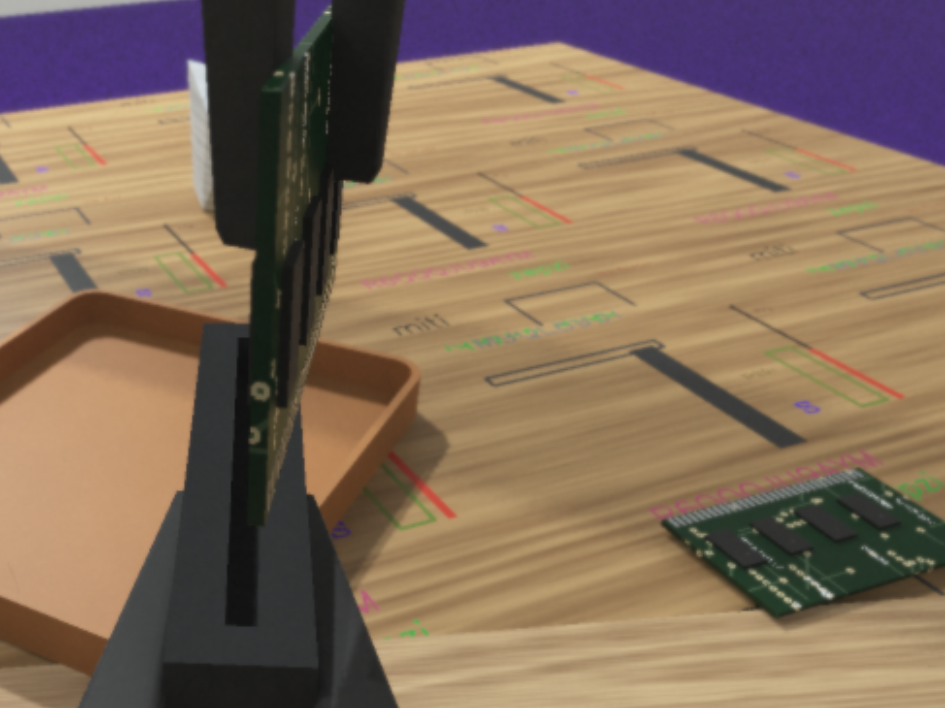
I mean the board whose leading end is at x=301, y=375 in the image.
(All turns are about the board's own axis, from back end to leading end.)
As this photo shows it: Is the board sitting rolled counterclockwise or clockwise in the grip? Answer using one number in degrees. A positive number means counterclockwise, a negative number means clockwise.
17.2
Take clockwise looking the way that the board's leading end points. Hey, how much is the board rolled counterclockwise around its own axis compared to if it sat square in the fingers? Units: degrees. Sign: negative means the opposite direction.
17.2
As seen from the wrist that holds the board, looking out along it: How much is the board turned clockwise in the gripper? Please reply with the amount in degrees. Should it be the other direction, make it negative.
-17.2
